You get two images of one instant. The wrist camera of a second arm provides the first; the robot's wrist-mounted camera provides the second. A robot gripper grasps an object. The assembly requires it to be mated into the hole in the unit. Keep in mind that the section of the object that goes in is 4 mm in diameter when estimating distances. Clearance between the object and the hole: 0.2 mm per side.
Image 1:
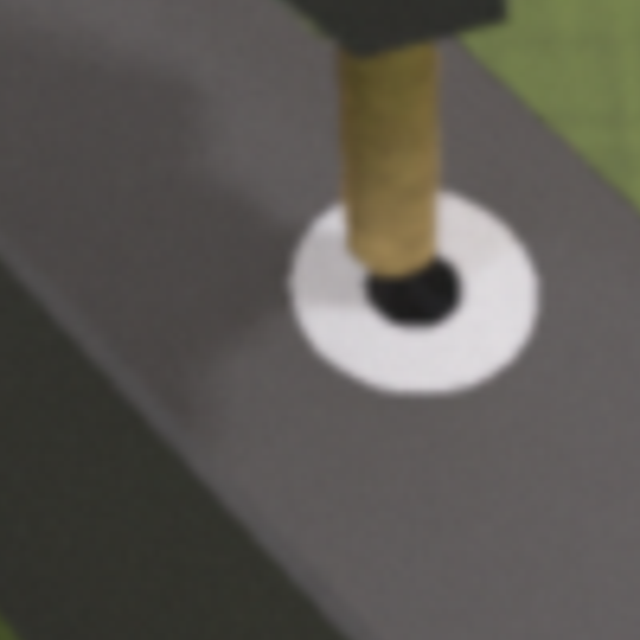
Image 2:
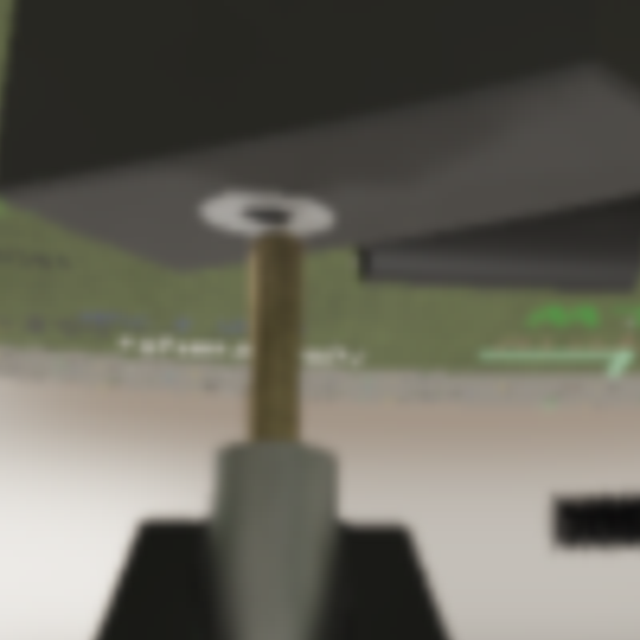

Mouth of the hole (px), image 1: (413, 288)
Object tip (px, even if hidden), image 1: (392, 244)
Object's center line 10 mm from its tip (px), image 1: (387, 92)
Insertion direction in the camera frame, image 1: [-0.06, 0.71, 0.70]
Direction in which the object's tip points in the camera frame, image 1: [0.05, 0.73, 0.69]
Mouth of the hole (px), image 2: (267, 215)
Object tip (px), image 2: (277, 234)
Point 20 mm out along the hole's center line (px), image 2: (255, 464)
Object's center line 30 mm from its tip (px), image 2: (272, 614)
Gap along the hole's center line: 2 mm
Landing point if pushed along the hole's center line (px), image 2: (278, 211)
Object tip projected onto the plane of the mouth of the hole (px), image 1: (388, 270)
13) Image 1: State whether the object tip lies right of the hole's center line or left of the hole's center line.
Left
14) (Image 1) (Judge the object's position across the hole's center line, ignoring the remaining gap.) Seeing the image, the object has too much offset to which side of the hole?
The left
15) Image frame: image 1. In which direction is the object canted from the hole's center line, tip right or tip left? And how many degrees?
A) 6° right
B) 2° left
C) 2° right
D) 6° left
A
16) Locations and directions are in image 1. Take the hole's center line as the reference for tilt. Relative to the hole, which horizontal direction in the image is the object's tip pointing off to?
Right
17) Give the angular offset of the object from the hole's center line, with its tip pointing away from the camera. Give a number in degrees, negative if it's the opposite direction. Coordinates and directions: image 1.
-1
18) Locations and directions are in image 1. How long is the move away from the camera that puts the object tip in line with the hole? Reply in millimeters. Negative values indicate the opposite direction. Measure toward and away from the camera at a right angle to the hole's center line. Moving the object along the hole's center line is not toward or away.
-1
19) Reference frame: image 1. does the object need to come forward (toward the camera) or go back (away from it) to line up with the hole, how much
forward, 1 mm
